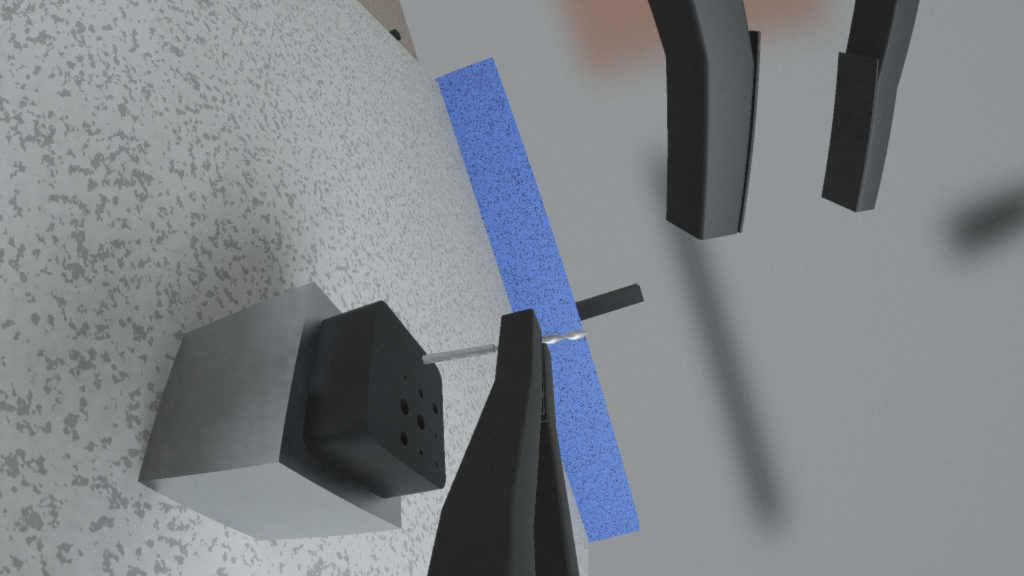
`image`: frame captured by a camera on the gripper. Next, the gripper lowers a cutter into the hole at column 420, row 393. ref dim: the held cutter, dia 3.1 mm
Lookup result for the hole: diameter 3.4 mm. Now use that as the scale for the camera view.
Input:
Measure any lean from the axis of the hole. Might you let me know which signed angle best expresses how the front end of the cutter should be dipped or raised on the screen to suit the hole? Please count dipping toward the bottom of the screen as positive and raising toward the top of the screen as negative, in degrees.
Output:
+7°

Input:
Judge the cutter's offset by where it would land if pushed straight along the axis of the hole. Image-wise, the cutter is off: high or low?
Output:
High

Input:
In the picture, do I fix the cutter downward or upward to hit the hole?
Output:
Fix it downward in the picture.

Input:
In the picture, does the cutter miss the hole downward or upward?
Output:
It misses upward in the picture.

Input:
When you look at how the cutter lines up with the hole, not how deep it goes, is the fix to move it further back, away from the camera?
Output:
Yes

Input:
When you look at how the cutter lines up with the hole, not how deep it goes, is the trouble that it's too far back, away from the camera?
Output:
No

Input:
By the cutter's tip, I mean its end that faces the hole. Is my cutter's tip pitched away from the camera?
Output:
No.
